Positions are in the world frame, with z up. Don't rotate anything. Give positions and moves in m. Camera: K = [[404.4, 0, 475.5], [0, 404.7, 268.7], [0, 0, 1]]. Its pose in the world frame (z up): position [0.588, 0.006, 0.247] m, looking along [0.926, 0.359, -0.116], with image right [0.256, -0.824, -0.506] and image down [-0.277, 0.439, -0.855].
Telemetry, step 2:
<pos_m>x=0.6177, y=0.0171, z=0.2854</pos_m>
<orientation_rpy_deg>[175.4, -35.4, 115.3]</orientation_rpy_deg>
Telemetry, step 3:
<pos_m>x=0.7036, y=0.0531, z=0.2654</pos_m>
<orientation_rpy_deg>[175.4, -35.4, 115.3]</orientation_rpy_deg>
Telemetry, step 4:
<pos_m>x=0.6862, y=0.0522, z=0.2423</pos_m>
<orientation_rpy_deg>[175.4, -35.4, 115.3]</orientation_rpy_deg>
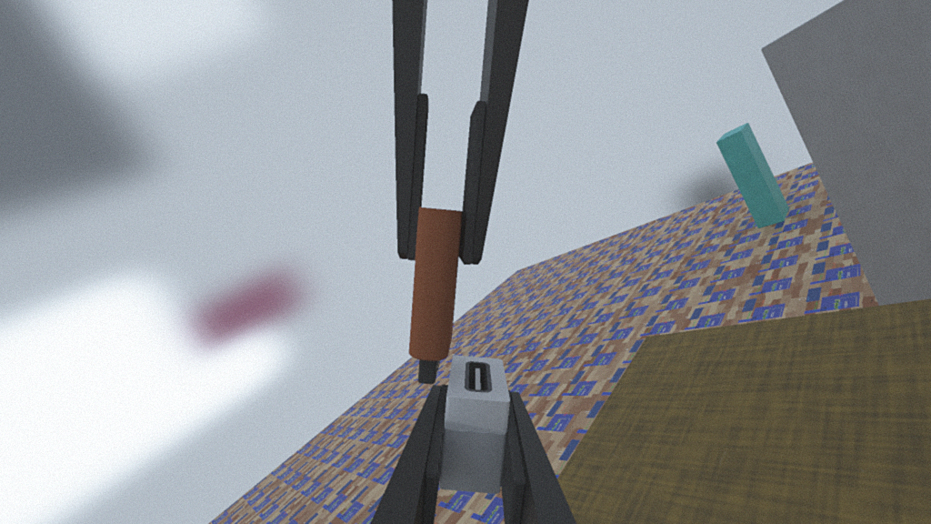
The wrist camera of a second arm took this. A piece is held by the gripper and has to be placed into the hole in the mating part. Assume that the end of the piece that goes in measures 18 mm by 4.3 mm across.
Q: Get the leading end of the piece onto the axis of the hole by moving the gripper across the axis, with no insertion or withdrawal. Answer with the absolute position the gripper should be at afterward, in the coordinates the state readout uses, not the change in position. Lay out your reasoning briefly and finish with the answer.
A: Now at x=0.6862, y=0.0522, z=0.2423
Move by x=0.0030, y=-0.0103, z=-0.0077
x: 0.6862 + 0.0030 = 0.6892
y: 0.0522 - 0.0103 = 0.0419
z: 0.2423 - 0.0077 = 0.2346
Answer: x=0.6892, y=0.0419, z=0.2346

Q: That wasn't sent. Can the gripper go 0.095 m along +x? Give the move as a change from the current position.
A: x=0.0950, y=0.0000, z=0.0000

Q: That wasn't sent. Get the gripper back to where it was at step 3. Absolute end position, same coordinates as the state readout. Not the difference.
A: x=0.7036, y=0.0531, z=0.2654

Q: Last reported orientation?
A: [175.4, -35.4, 115.3]
